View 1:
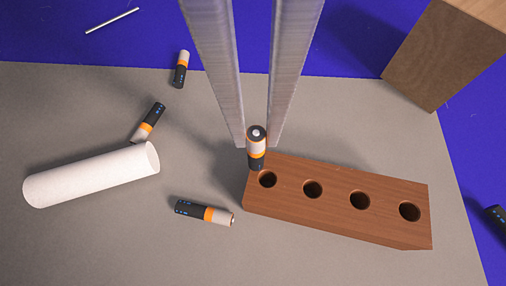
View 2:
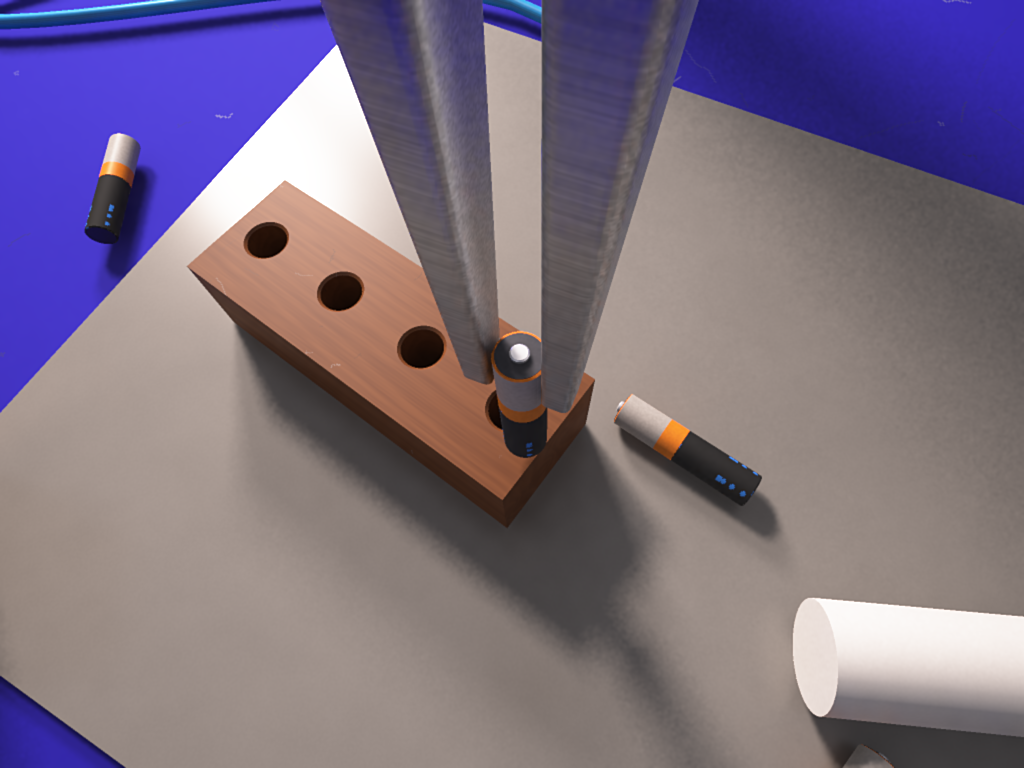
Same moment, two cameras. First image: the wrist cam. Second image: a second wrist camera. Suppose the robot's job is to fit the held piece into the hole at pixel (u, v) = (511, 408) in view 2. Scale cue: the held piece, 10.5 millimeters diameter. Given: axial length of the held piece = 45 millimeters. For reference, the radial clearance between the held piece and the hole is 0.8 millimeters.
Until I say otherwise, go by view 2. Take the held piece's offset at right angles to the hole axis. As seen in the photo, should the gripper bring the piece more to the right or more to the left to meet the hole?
It should bring it more to the left.
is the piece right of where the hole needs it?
yes
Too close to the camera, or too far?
Too close.
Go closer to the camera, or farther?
Farther.
